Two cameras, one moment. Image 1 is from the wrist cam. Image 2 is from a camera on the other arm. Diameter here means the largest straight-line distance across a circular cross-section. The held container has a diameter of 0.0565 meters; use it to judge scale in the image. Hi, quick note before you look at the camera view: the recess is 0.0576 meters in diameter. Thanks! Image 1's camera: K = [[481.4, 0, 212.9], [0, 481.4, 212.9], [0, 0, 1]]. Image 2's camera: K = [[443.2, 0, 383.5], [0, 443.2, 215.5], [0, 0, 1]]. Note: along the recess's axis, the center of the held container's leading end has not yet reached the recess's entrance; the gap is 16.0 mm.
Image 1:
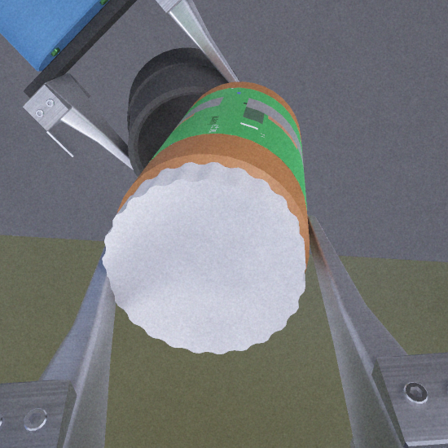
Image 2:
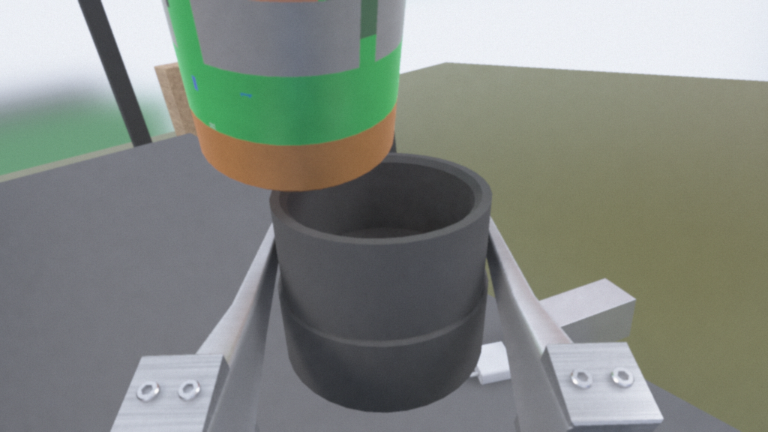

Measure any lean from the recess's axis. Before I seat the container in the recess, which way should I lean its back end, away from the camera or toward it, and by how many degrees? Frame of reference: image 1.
Away from the camera, by 13 degrees.
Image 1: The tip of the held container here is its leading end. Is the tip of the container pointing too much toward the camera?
No
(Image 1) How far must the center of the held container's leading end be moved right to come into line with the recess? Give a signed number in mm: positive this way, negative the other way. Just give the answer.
-23.5
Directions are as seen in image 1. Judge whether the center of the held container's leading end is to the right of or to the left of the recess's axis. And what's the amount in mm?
23.5 mm right
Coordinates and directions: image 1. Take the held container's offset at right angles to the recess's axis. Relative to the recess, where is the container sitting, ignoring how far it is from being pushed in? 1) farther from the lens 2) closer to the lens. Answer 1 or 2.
2
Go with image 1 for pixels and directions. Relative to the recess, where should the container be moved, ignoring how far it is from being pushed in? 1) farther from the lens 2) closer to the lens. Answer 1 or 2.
1
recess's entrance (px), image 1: [194, 149]
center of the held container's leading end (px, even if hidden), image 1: [240, 141]
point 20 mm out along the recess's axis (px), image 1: [197, 168]
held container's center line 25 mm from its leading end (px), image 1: [235, 158]
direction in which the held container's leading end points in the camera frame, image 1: [0.14, -0.43, 0.89]
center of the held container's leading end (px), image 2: [300, 135]
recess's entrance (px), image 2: [380, 188]
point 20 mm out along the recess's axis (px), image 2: [378, 124]
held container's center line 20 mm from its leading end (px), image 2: [294, 72]
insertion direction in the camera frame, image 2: [0.02, 0.89, 0.46]
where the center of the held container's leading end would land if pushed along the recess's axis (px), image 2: [305, 184]
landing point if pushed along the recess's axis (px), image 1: [235, 126]
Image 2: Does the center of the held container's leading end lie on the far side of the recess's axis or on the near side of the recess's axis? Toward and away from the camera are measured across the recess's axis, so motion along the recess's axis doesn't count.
far side
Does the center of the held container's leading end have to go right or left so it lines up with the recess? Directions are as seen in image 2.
right
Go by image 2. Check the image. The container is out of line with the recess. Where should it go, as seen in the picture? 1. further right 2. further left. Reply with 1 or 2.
1
